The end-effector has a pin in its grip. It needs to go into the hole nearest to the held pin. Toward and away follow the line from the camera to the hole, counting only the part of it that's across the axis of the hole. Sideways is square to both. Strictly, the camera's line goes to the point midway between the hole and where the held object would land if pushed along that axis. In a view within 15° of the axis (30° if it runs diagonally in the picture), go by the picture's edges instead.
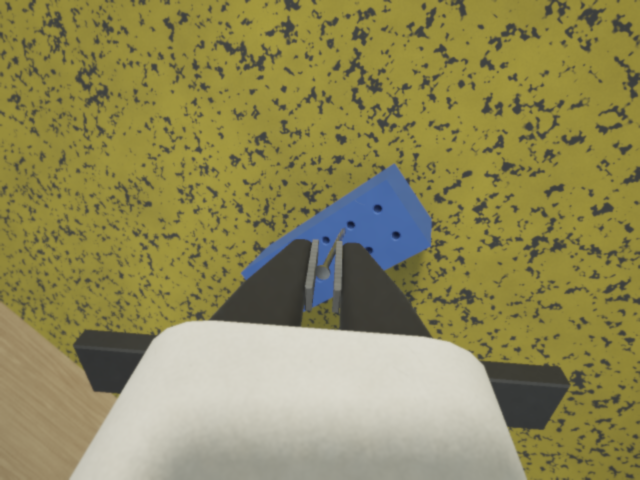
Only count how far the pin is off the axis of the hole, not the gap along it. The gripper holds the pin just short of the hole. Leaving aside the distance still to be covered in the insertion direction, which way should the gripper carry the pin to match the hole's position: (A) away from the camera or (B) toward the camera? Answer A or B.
A
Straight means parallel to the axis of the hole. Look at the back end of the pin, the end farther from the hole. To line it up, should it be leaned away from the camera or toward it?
Toward it
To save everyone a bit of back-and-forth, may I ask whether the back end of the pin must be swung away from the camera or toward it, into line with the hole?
Toward
